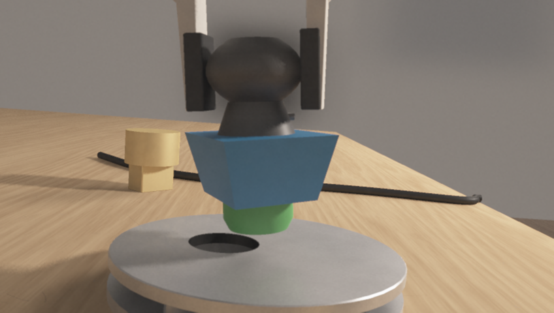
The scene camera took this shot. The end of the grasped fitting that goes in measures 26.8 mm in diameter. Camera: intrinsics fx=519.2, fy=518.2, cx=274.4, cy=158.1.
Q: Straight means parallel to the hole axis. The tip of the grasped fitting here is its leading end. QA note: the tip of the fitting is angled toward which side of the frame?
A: Right
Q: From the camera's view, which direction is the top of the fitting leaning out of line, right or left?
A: Left
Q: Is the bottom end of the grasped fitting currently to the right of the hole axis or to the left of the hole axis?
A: Right
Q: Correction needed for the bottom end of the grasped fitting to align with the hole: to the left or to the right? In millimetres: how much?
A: Left, 13 mm
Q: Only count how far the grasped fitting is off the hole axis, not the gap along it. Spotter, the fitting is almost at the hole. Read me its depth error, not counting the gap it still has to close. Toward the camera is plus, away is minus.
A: +5 mm
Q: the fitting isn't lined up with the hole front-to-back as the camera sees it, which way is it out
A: forward, toward the camera
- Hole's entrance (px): [224, 242]
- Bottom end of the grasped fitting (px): [258, 227]
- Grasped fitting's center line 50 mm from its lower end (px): [255, 95]
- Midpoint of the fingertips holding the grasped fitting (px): [256, 109]
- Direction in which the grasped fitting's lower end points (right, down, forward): [0.02, 0.99, 0.13]
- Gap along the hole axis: 8 mm
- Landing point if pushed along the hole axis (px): [257, 247]
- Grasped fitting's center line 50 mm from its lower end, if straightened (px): [268, 95]
